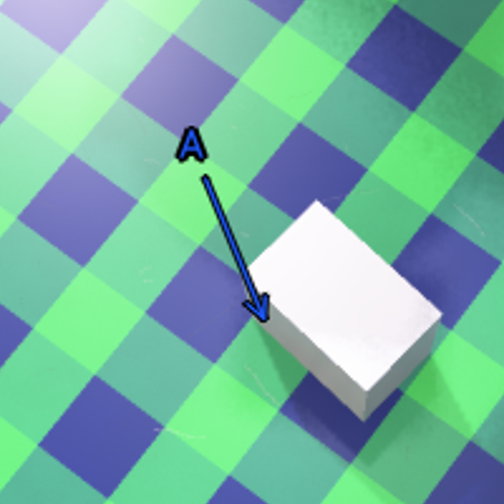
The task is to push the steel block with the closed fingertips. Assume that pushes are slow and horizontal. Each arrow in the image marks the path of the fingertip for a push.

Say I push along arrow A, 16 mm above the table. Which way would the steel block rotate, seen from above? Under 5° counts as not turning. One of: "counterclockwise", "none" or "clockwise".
counterclockwise
